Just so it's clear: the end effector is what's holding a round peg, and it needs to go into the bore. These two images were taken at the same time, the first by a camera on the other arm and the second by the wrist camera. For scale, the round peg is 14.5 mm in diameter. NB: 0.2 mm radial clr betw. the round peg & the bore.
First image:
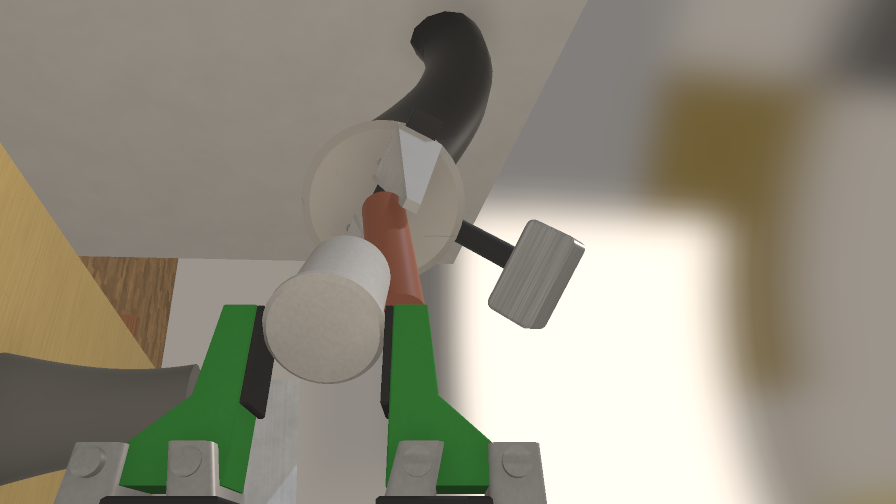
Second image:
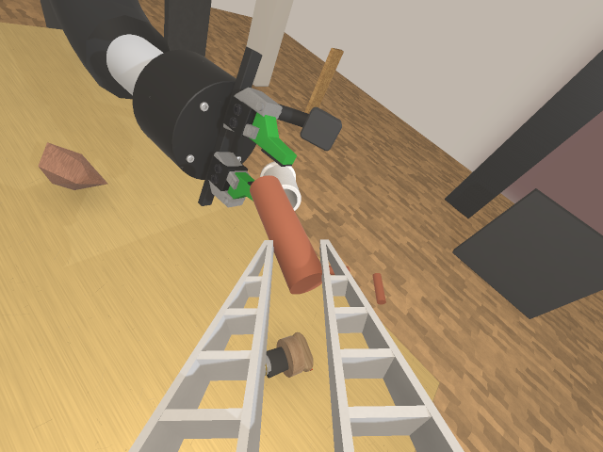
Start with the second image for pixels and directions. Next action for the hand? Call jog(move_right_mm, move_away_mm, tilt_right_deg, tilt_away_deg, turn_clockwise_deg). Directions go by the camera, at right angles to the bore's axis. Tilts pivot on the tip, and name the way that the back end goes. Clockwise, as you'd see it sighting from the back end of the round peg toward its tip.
jog(7.7, 17.3, -10, -18, 0)

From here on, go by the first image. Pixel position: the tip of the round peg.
(398, 314)

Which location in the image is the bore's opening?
(348, 275)

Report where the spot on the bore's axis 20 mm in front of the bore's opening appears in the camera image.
(360, 247)

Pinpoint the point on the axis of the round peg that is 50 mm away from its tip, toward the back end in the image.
(383, 211)

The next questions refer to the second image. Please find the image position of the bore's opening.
(283, 200)

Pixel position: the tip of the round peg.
(265, 187)

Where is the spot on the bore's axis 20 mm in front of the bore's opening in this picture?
(289, 222)

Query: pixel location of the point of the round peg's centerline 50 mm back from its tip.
(308, 282)

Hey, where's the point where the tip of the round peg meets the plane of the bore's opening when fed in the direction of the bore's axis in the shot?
(263, 175)

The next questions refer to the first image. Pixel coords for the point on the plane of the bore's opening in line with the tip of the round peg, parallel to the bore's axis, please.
(394, 338)

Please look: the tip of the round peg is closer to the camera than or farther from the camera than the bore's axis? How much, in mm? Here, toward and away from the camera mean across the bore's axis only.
Farther, 12.5 mm

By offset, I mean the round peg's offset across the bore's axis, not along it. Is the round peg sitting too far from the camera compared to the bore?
Yes

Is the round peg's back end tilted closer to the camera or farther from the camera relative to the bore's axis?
Closer

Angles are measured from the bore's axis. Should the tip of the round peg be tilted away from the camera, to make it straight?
No

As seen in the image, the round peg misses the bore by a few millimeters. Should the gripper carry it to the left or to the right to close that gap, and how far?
To the left, 14.3 mm

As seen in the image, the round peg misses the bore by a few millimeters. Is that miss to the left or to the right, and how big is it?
To the right, 14.3 mm
